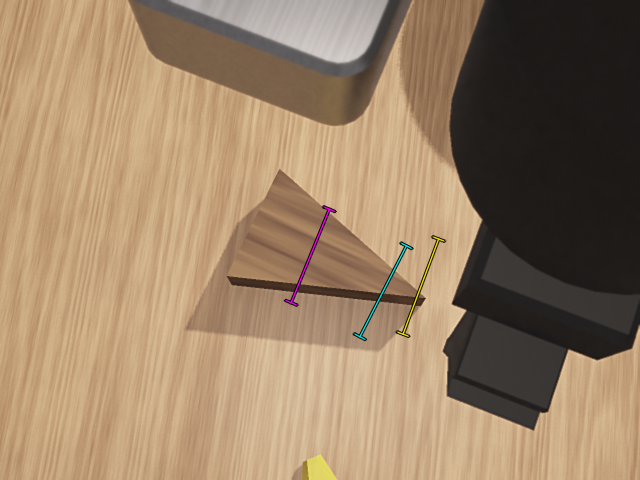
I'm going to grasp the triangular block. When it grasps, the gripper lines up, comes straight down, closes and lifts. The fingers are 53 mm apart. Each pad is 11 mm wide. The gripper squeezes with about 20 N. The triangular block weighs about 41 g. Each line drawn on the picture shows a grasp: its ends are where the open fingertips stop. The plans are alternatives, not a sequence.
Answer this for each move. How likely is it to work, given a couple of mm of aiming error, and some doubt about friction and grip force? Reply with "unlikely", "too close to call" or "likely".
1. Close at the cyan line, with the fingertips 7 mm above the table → likely
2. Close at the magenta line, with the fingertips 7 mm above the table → likely
